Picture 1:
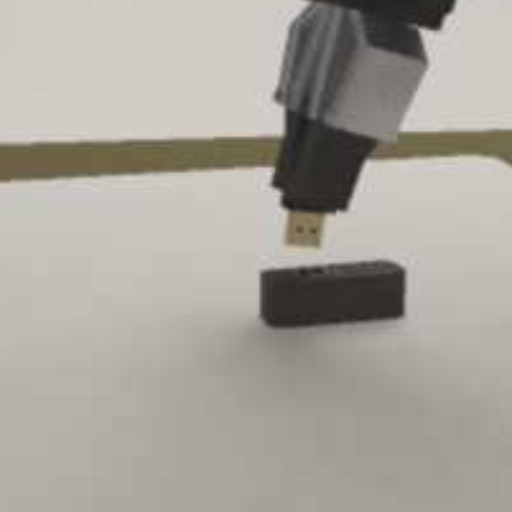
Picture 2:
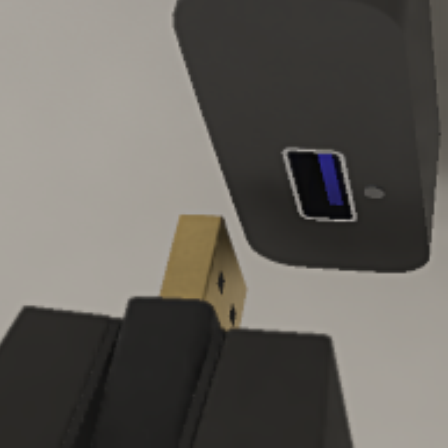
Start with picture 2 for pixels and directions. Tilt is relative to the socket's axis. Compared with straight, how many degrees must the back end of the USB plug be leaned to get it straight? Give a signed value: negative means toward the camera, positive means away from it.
+9.9°
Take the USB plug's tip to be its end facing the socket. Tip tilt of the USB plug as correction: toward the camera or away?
As correction, the tip should be tilted 9.9° toward the camera.
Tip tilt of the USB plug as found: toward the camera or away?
As found, the tip is tilted 9.9° away from the camera.
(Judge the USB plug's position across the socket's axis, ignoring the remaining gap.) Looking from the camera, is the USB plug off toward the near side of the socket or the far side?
Far side
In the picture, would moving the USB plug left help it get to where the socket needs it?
No
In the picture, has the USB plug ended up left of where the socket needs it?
Yes
